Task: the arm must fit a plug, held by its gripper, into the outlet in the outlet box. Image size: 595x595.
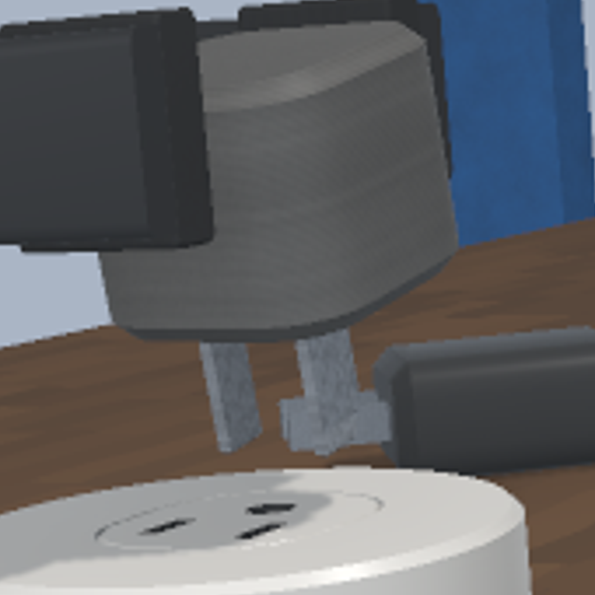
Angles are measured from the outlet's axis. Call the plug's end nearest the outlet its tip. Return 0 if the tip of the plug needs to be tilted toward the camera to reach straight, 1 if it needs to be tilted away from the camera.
0

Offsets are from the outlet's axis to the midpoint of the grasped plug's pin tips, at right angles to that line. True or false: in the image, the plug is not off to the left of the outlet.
True

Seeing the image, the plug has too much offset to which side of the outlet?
The right

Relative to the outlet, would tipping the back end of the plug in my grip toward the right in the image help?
Yes
